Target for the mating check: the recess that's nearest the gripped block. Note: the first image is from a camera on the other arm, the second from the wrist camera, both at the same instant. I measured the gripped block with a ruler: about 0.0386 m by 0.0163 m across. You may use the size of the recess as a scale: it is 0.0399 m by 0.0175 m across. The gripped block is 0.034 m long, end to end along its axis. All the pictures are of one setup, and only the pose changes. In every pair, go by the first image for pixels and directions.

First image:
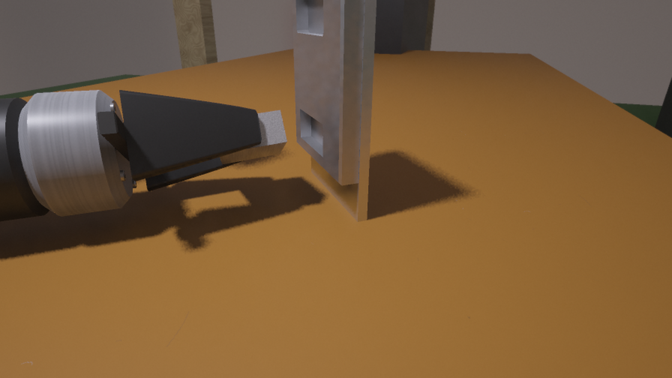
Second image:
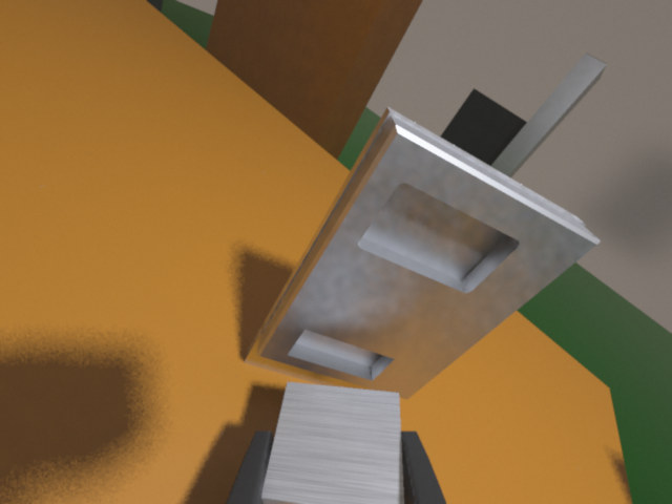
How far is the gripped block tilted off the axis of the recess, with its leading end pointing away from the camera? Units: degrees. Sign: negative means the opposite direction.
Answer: -5.2
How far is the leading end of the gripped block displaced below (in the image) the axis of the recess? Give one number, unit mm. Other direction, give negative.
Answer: 0
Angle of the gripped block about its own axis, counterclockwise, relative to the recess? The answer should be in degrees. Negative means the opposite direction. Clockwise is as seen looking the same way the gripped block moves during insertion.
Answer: 27.4
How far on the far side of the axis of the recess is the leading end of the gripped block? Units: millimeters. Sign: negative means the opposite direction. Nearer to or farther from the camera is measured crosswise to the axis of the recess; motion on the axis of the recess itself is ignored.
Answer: 0
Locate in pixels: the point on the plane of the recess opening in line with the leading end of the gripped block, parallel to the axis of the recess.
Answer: (310, 130)
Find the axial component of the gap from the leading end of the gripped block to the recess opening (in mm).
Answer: 18

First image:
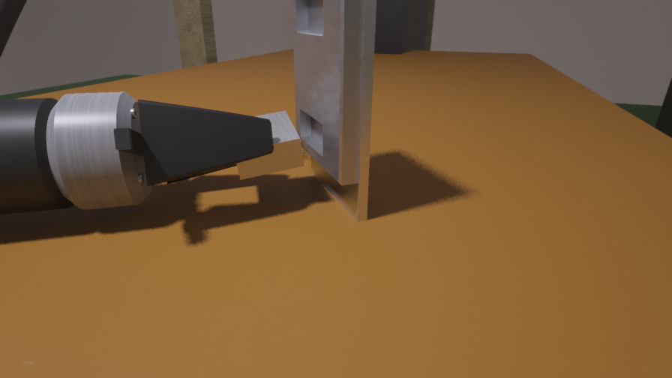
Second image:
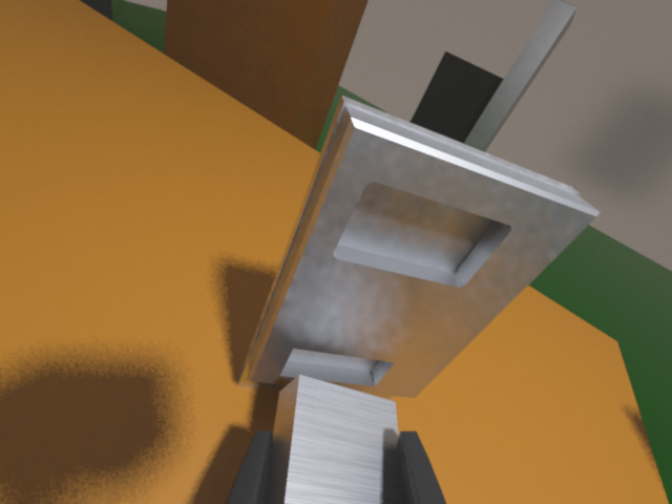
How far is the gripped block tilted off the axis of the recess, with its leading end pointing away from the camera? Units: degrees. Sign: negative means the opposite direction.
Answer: -7.2
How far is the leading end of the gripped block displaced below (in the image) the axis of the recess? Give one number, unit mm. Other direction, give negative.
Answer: 2
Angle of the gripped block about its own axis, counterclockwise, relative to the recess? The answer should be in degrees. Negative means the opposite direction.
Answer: -8.8
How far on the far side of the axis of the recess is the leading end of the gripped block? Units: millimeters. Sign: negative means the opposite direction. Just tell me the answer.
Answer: 1
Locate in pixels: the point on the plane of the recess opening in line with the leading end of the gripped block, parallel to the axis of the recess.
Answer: (310, 135)
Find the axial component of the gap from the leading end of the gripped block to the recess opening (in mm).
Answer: 10
